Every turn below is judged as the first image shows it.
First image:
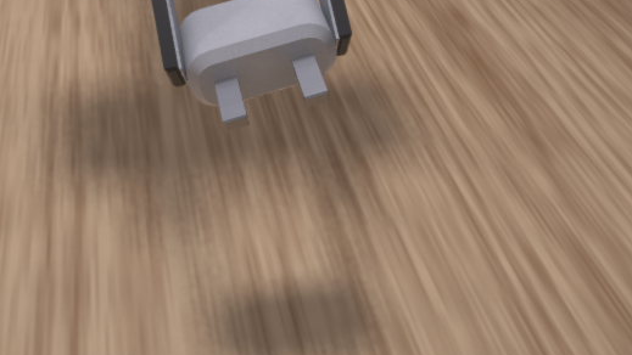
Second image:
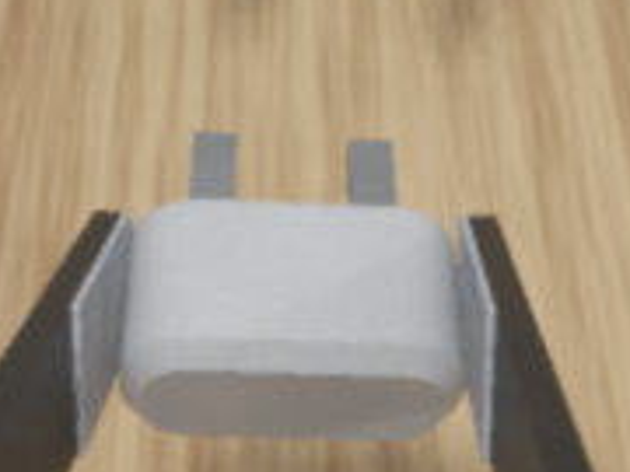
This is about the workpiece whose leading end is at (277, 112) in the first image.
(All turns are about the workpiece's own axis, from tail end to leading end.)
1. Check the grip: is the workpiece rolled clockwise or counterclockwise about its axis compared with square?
counterclockwise
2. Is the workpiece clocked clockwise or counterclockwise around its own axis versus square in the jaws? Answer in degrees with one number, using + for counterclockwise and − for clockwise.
5.3
